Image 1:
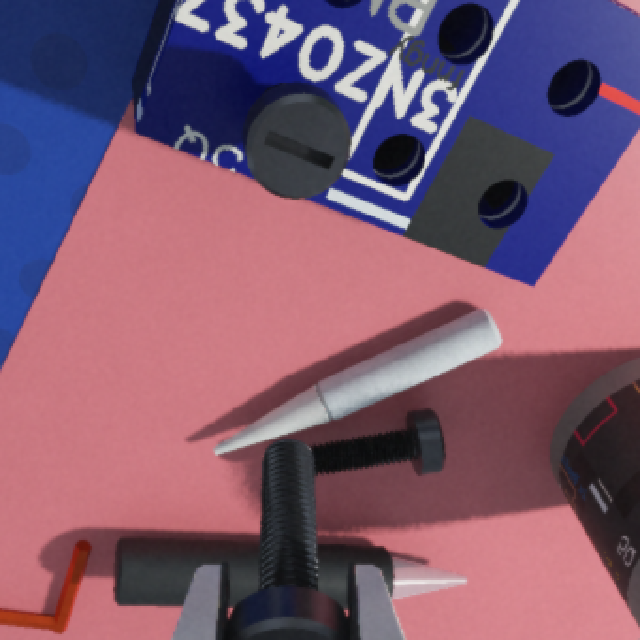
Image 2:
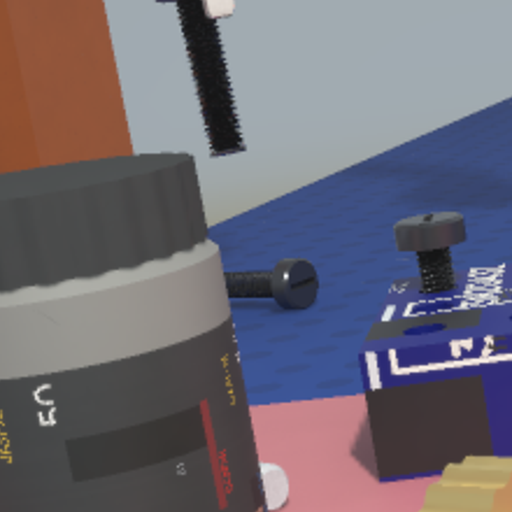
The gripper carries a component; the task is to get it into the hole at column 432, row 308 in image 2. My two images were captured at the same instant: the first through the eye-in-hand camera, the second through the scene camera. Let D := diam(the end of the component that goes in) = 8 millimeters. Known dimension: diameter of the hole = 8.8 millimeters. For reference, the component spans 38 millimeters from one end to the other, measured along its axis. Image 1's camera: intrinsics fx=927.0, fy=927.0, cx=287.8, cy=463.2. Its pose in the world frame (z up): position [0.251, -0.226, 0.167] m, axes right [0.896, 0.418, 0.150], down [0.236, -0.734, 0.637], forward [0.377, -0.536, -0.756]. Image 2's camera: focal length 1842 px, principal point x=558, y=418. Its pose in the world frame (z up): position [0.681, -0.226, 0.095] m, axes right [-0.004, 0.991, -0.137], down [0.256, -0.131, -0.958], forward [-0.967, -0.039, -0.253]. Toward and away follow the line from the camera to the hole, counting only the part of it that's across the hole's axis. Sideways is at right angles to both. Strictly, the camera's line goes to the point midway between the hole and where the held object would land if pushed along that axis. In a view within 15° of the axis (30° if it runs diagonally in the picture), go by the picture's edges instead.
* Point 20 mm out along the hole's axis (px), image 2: x=416, y=211
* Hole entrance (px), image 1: x=399, y=160
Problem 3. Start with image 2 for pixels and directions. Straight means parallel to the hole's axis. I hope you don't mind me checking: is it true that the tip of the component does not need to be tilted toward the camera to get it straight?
Yes
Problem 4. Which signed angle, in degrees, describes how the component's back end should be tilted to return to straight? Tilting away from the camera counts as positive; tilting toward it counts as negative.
-8.2°
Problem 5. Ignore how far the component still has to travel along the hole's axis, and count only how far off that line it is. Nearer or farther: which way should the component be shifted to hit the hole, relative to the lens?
Nearer
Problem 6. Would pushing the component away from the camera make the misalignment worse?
Yes
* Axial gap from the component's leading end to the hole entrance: 35.9 mm
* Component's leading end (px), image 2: x=228, y=153
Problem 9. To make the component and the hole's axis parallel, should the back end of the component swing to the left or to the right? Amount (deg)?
Right, 2.8°
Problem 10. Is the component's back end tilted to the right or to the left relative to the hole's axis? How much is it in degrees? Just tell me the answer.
Left, 2.8°
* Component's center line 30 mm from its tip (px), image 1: x=288, y=610
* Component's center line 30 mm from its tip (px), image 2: x=195, y=7
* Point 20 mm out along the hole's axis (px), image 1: x=432, y=214
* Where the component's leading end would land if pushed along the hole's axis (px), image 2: x=259, y=323
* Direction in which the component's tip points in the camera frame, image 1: [0.00, -0.65, 0.76]
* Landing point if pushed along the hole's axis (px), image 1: x=258, y=331
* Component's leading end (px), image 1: x=288, y=457
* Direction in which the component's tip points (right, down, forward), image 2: [0.20, 0.97, 0.12]
